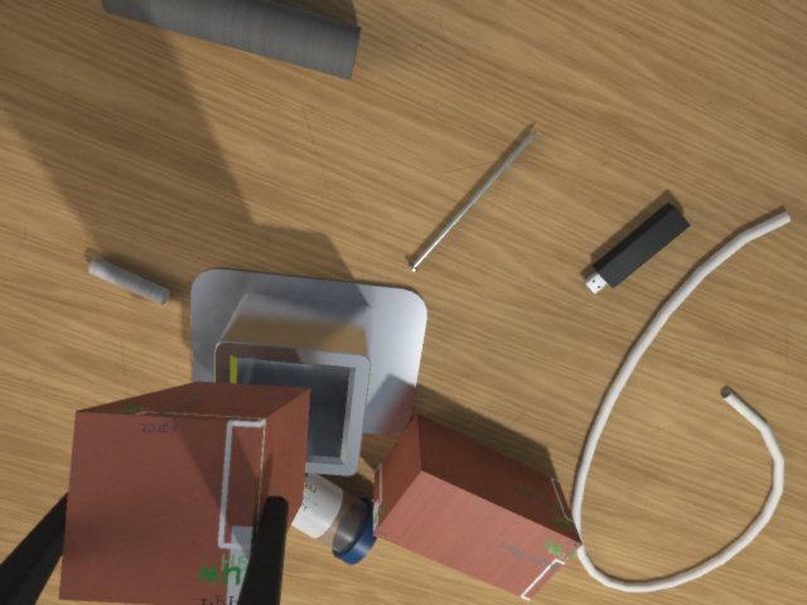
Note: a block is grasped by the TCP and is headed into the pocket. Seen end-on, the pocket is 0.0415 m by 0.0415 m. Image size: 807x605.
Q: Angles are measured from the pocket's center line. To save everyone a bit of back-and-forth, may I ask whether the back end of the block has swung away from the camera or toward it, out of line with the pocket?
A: Toward
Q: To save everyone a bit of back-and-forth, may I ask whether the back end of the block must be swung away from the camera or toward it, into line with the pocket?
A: Away
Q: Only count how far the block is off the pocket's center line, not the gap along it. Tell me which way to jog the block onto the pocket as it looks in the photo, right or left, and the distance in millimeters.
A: Right, 11.2 millimeters
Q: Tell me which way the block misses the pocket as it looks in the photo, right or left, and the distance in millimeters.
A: Left, 11.2 millimeters
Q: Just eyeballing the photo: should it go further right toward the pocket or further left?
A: It should go further right.
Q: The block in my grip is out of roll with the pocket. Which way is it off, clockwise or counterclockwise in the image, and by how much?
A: Counterclockwise, by 3°.
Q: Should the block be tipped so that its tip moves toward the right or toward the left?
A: Its tip should move toward the left.
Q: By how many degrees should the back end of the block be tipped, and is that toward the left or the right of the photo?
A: 8°, toward the right.
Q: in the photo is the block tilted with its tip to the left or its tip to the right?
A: right
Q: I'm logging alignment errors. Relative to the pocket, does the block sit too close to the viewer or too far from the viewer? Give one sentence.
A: It sits too far from the viewer.
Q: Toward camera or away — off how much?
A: 5.7 mm away from the camera.
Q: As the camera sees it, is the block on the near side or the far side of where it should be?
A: the far side
